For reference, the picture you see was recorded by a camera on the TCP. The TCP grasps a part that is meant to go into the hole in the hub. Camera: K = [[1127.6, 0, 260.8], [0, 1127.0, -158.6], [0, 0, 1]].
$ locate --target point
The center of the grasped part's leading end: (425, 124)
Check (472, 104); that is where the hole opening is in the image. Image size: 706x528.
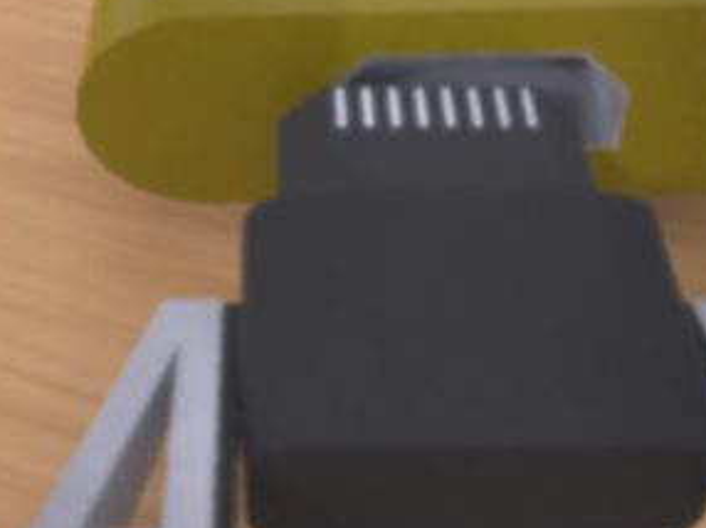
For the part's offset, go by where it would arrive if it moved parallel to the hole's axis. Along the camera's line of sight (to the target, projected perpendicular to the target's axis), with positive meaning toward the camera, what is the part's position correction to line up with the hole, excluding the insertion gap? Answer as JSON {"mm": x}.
{"mm": -1.7}
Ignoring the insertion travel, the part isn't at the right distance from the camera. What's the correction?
Move it farther from the camera.
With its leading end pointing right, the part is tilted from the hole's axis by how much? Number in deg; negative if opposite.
1.0
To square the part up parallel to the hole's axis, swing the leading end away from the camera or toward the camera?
away
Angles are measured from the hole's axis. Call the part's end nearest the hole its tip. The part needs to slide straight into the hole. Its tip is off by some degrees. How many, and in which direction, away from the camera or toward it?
4.2 degrees, toward the camera.
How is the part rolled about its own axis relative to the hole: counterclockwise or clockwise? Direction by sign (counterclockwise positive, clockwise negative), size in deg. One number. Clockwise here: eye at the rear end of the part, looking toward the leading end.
-1.7
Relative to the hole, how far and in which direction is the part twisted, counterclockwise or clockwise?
It's twisted 1.7° clockwise.
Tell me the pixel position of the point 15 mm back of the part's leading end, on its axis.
(450, 296)
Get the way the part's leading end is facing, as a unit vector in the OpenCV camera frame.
[0.00, -0.60, 0.80]
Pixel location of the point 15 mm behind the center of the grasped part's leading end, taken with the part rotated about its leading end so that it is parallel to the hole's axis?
(452, 287)
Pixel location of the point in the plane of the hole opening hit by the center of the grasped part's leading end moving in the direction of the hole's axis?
(421, 97)
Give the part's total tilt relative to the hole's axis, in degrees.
4.3°
